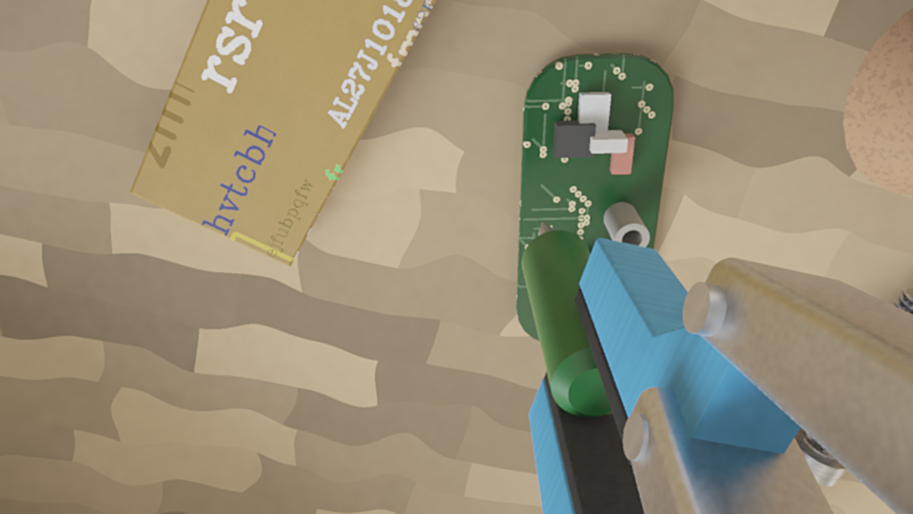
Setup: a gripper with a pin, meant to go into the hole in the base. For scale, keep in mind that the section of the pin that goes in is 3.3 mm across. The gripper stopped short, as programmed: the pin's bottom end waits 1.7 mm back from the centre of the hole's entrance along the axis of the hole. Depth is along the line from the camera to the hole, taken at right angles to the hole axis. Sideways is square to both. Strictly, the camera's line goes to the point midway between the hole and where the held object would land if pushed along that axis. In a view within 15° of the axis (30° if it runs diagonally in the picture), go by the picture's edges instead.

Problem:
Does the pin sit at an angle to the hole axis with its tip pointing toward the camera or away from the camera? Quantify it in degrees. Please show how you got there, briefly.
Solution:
Tip at (543, 222)
50 mm back along its center line: (595, 383)
If it were straight, that would be at (595, 383)
The difference has a component of 0.0 px toward the camera
At about 5.7 px/mm, that's 0.0 / 5.7 = 0.0 mm
Its back end leans asin(0.0 / 50) = 0° that way
=> 0°
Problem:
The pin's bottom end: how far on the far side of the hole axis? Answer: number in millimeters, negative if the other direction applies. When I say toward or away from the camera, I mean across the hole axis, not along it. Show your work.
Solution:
Tip at (543, 222), hole at (632, 239)
Gap along the axis ≈ 1.7 mm
Pushed straight in, it lands at (542, 218)
Its miss has a component of 54.3 px toward the camera
Scale that way ≈ 4.3 px/mm
Offset = 54.3 / 4.3 = 12.6 mm
=> -12.6
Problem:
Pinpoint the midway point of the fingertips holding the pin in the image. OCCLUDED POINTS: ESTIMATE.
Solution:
(589, 338)
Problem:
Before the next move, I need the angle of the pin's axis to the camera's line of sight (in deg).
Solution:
28°
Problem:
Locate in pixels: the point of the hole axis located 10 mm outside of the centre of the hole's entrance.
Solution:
(645, 263)
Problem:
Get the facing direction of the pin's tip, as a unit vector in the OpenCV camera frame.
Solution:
[-0.03, -0.48, 0.88]
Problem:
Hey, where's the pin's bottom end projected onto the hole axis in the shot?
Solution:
(634, 243)
